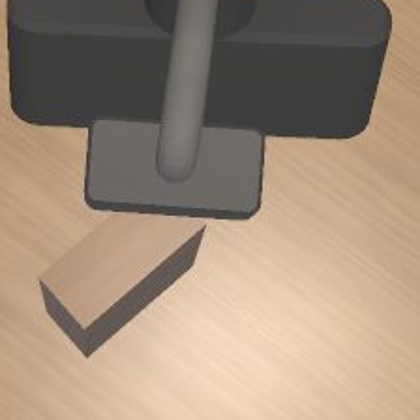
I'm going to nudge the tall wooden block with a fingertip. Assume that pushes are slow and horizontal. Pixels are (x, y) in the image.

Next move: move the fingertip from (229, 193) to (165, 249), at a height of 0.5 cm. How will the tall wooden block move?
It slides along with almost no turn.
